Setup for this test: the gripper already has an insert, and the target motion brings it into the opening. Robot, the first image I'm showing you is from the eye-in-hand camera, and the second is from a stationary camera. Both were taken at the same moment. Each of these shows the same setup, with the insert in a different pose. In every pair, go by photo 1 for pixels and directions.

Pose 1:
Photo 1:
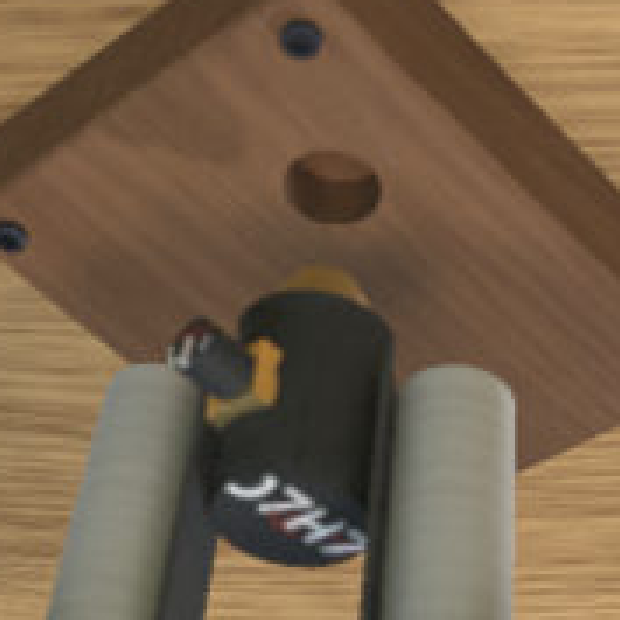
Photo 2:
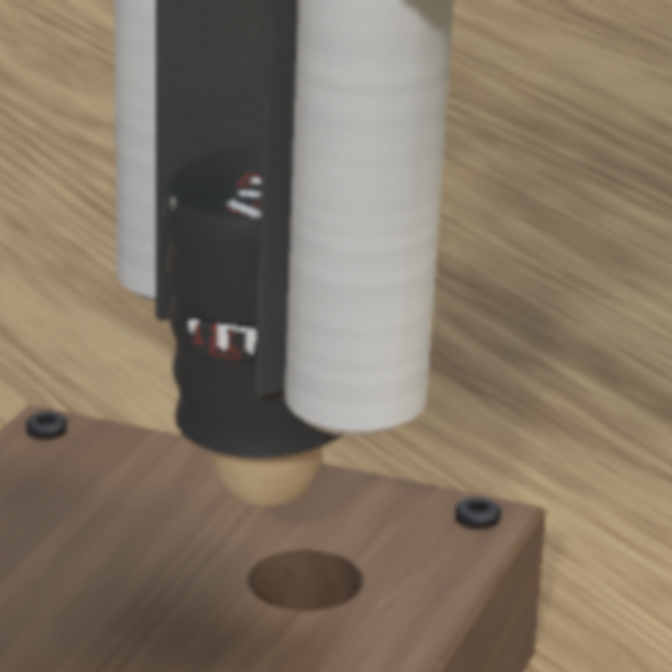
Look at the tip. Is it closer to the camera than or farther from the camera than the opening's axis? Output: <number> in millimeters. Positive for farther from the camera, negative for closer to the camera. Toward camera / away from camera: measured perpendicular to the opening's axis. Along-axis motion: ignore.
4.1
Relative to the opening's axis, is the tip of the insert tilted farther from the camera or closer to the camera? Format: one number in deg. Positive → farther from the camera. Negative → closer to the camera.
-2
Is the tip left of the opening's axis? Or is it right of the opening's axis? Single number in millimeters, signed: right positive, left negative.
0.9

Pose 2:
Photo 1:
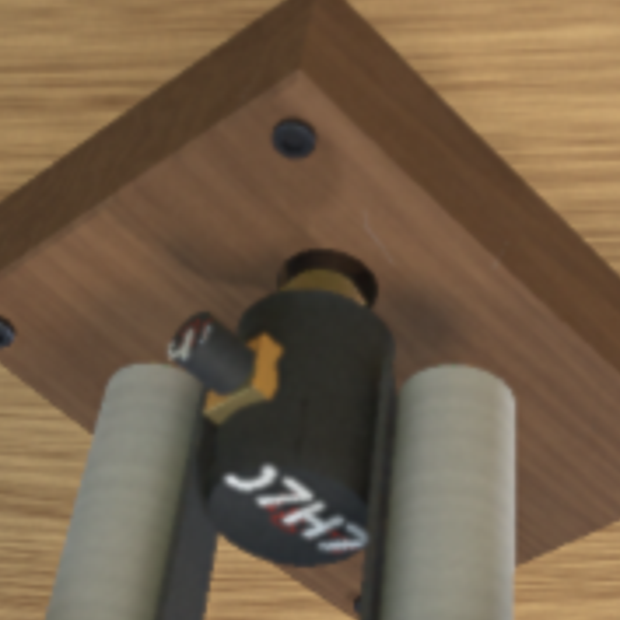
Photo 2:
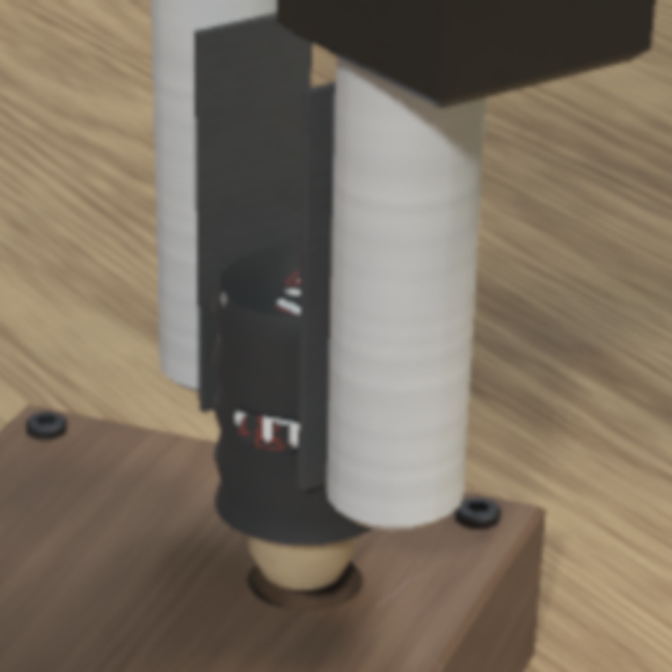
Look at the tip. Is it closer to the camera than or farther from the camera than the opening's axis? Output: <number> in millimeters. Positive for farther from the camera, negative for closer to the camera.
0.3
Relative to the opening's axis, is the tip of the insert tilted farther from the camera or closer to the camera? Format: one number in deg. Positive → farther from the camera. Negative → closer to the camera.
0
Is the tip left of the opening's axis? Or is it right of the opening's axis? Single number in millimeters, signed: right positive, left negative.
-0.3

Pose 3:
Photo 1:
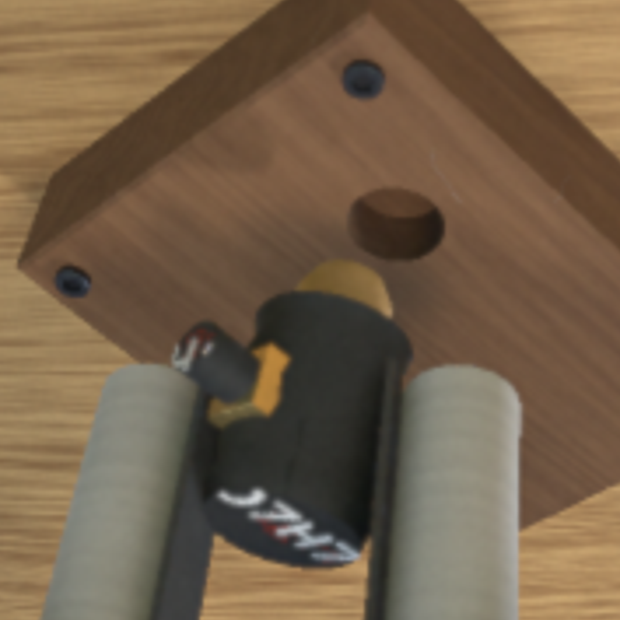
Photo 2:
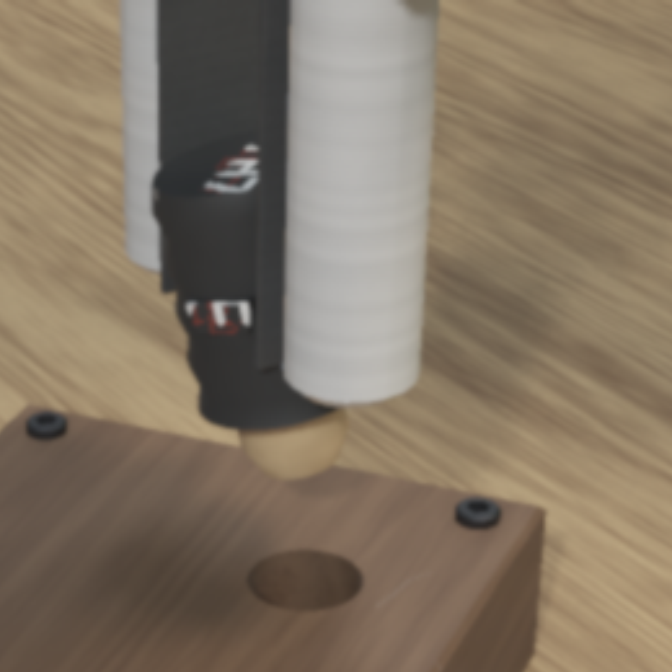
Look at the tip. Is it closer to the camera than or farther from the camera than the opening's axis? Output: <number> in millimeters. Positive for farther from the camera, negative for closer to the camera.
-0.8
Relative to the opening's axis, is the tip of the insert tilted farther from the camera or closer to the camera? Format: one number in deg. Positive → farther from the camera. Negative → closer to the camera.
-10
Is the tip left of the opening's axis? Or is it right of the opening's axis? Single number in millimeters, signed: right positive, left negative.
-4.3

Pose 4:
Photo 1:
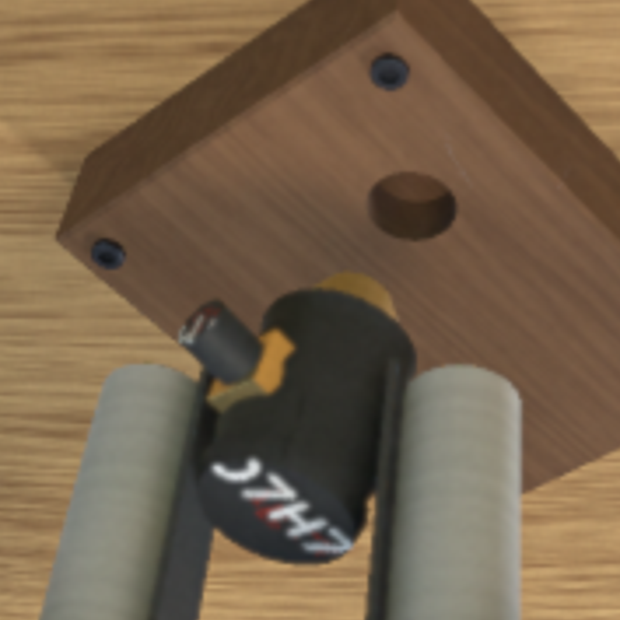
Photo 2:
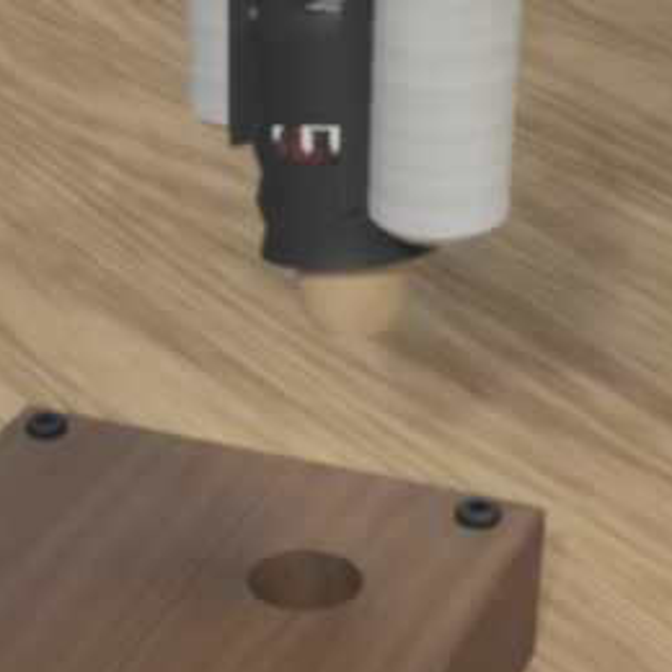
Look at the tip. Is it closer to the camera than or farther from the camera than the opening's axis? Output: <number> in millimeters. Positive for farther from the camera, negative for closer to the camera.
-6.8
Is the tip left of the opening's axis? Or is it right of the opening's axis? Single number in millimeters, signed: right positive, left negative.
-5.0

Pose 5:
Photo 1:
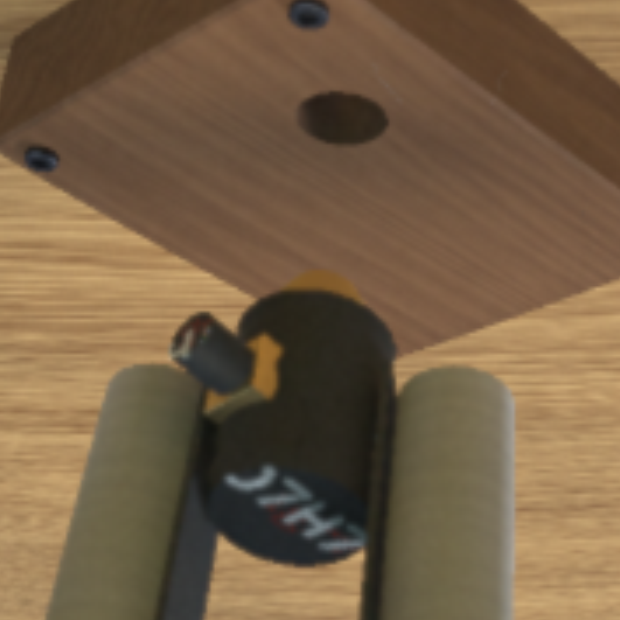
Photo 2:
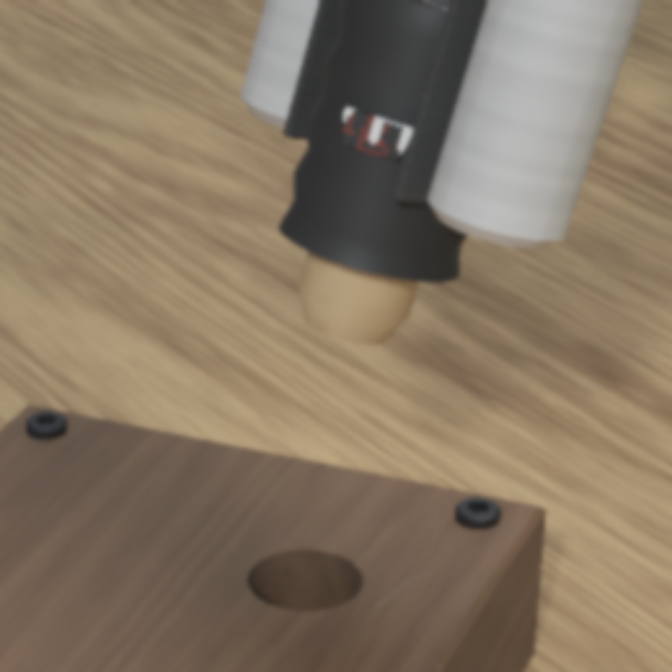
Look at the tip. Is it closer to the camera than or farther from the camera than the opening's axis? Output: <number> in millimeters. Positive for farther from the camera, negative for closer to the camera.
-3.8
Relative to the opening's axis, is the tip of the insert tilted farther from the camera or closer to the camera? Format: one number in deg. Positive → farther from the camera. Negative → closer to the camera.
17
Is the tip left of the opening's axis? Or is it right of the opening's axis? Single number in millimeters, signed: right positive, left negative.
-0.5
